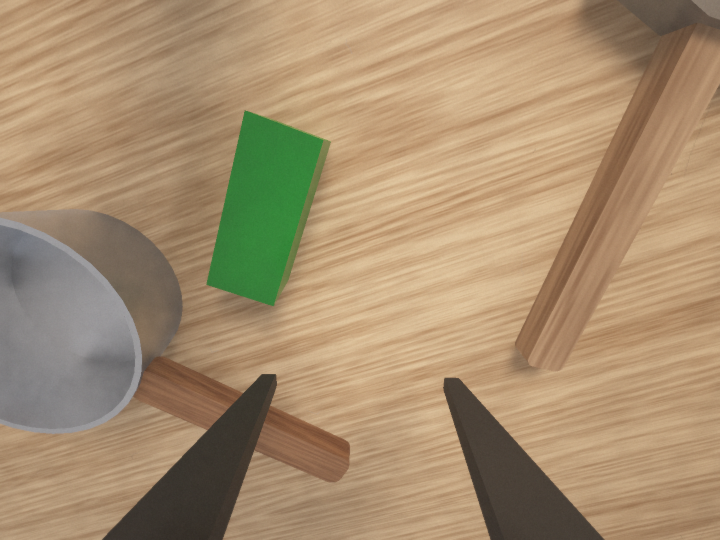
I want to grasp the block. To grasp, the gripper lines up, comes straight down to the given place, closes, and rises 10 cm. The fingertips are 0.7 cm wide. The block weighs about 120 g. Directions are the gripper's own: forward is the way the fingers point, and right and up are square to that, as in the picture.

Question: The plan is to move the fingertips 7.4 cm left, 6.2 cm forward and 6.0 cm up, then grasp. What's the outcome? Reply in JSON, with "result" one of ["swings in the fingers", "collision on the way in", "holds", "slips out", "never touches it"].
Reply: {"result": "collision on the way in"}
